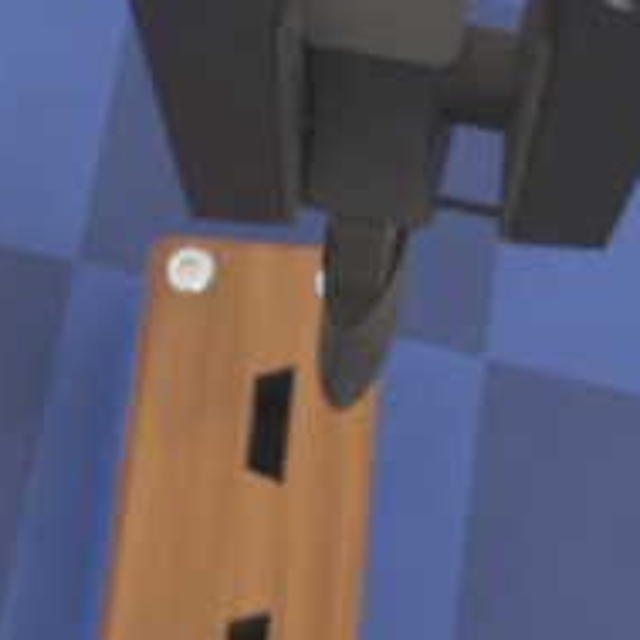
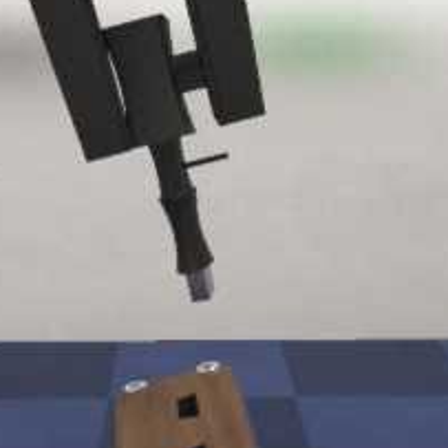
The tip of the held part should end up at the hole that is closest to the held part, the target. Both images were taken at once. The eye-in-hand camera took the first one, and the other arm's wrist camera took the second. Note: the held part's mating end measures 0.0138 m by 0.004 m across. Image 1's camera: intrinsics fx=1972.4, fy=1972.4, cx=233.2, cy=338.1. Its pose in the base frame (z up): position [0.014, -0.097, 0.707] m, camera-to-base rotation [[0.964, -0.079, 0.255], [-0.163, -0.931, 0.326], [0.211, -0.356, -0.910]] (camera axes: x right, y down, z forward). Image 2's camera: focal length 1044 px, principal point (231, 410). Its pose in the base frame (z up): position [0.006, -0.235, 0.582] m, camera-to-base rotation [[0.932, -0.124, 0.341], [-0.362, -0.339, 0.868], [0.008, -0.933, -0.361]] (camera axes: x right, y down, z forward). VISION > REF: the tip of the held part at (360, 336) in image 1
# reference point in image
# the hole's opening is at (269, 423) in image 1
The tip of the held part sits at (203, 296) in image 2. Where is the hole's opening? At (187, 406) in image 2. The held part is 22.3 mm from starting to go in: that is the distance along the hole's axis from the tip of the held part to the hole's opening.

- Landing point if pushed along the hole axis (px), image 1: (356, 412)
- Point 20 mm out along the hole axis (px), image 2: (162, 321)
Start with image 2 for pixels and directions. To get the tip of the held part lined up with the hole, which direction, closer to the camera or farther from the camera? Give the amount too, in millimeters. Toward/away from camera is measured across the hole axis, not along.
Closer, 2.0 mm
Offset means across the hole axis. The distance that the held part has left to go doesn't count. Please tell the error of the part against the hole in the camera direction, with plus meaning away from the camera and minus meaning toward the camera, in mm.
+2.0 mm
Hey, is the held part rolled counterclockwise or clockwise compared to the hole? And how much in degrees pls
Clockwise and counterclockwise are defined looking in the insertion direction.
Clockwise, 7 degrees
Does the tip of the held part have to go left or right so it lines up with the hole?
Left
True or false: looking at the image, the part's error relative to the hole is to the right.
True
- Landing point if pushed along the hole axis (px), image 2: (229, 391)
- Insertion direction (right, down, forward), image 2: [0.24, 0.90, 0.37]
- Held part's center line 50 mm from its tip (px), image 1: (387, 29)
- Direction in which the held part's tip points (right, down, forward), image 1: [0.01, 0.50, 0.87]
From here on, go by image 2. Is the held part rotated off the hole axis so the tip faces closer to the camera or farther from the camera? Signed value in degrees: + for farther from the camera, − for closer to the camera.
-7
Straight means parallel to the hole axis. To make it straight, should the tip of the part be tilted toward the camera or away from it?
The tip should be tilted 7° away from the camera.
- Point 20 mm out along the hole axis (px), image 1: (265, 356)
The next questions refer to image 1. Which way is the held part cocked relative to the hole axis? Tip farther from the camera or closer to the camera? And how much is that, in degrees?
Closer, 7 degrees
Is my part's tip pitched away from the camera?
No.
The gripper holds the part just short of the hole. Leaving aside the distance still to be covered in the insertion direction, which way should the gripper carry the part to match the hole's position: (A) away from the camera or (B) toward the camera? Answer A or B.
B
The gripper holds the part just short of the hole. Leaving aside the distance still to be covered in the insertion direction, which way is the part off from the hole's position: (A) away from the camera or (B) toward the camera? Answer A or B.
A
